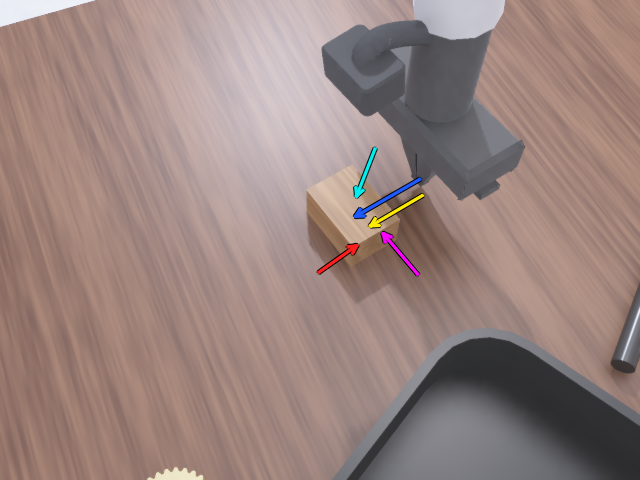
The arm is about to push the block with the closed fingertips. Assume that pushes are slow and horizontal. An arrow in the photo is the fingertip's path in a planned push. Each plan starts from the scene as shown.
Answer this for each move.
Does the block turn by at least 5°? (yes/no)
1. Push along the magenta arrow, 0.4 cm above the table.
yes
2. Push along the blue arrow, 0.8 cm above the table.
no
